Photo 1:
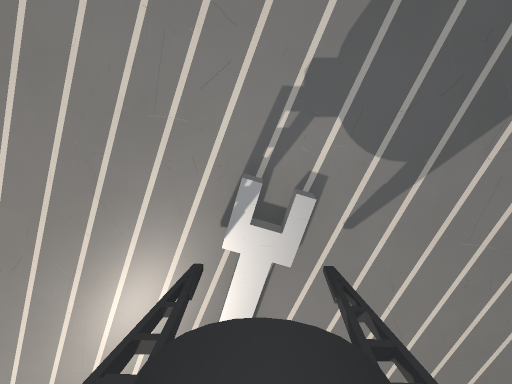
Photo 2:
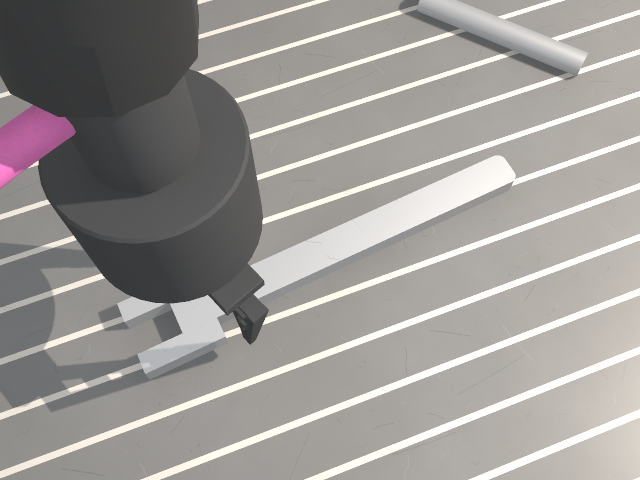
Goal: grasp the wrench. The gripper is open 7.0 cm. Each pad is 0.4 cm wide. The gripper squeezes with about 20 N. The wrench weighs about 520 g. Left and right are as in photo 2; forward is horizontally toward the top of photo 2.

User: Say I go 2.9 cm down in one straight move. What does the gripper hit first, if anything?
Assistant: The table
